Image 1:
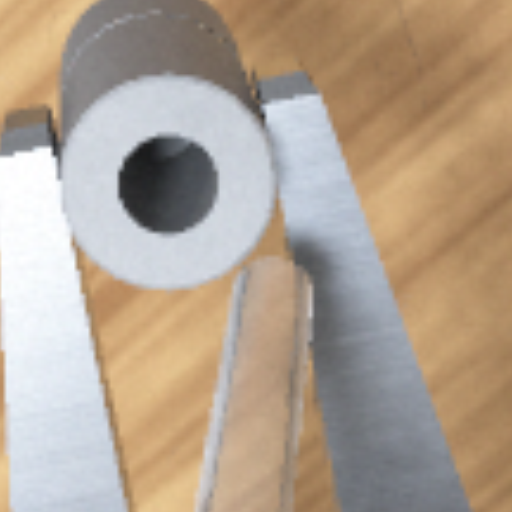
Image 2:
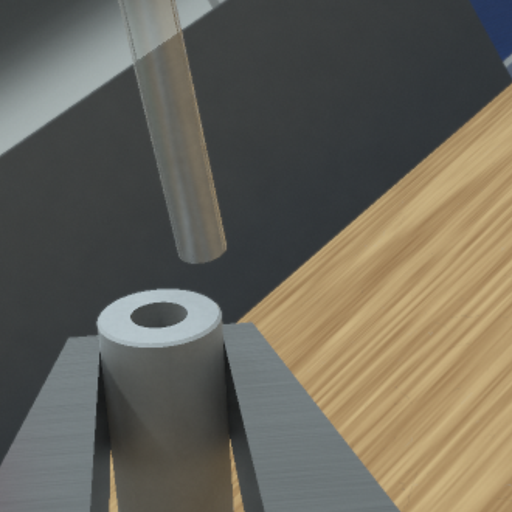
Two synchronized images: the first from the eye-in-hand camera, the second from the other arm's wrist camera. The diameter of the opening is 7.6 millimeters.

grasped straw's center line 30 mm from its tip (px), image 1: (249, 469)
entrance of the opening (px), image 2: (159, 314)
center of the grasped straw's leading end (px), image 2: (202, 250)
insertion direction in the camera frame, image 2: [0.08, 0.93, 0.35]
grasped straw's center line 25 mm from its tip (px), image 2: (159, 55)
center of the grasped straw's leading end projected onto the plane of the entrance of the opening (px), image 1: (262, 259)
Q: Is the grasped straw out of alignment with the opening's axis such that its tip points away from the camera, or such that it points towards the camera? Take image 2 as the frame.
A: away
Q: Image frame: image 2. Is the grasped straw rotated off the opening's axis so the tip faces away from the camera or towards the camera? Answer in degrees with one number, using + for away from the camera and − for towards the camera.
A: 6.8
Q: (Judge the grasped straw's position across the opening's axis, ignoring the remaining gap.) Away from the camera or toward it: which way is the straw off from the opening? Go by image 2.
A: toward
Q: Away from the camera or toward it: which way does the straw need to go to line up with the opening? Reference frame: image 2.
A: away
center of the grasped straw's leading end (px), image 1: (272, 295)
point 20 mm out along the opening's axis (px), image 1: (177, 242)
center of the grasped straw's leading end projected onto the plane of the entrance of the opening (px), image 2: (208, 335)
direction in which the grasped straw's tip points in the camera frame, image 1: [0.09, -0.43, 0.90]
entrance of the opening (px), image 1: (168, 184)
